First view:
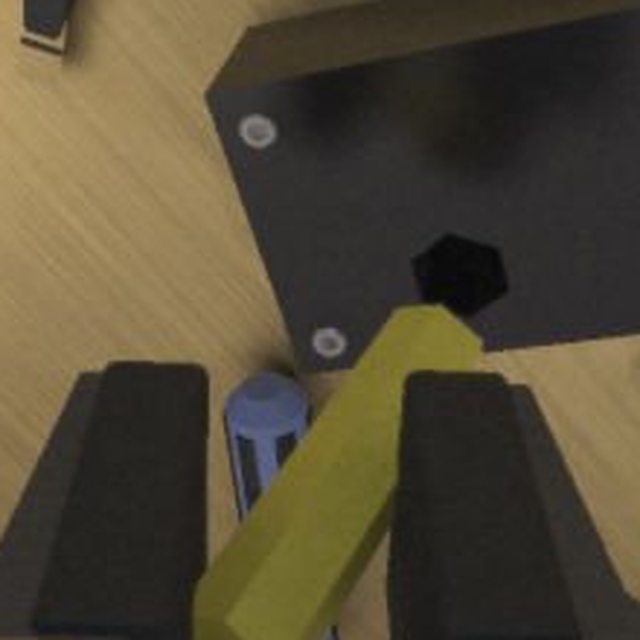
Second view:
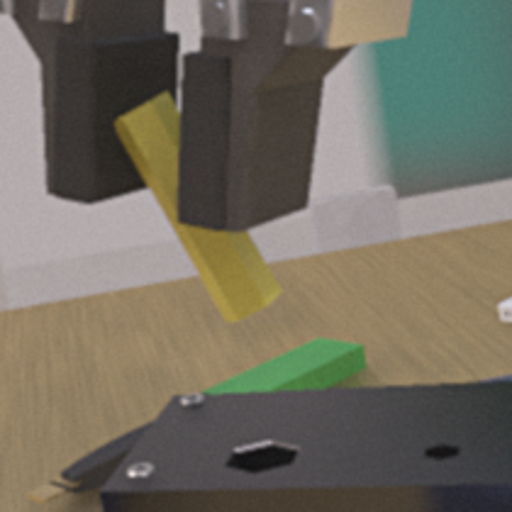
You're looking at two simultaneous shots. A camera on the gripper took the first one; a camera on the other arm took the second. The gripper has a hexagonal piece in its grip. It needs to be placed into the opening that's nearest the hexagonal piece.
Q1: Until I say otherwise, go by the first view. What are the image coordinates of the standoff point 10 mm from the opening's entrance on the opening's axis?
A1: x=455, y=325
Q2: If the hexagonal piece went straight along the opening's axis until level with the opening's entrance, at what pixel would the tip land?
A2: x=450, y=226
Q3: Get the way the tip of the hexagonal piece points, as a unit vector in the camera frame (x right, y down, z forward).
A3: [0.50, -0.50, 0.71]
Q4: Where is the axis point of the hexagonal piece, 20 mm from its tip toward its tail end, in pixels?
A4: x=343, y=486
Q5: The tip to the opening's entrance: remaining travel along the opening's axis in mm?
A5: 23.1 mm
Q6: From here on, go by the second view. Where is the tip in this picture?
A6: x=254, y=306
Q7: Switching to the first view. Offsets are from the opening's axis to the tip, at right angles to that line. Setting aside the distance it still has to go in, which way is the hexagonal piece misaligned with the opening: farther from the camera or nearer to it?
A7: Nearer
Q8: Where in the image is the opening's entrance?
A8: x=460, y=277
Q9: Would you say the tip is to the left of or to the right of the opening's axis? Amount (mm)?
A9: 1.8 mm left
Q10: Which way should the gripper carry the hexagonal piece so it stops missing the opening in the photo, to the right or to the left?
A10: It should carry it to the right.
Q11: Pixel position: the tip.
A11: x=437, y=343
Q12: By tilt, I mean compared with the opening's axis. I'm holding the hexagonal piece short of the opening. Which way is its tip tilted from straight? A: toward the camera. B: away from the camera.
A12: A
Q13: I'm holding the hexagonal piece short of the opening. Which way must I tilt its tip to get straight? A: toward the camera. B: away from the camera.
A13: B
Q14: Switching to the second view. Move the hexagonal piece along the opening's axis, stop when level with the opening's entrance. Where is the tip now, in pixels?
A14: x=274, y=439
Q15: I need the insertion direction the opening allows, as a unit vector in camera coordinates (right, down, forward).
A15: [0.16, 0.98, 0.09]
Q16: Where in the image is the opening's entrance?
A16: x=262, y=457
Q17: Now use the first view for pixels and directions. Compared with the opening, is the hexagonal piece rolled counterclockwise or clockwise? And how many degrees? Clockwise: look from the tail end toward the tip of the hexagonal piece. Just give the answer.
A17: 18.3° clockwise
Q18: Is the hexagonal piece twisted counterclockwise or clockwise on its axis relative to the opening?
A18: clockwise
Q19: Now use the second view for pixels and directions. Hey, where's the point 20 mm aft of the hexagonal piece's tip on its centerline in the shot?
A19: x=194, y=202
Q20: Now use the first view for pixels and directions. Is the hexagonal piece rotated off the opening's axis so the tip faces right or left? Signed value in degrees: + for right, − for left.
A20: +20.0
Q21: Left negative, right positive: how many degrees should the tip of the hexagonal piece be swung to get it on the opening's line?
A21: -20.0°
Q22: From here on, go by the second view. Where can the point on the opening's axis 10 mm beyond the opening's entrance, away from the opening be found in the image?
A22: x=253, y=398
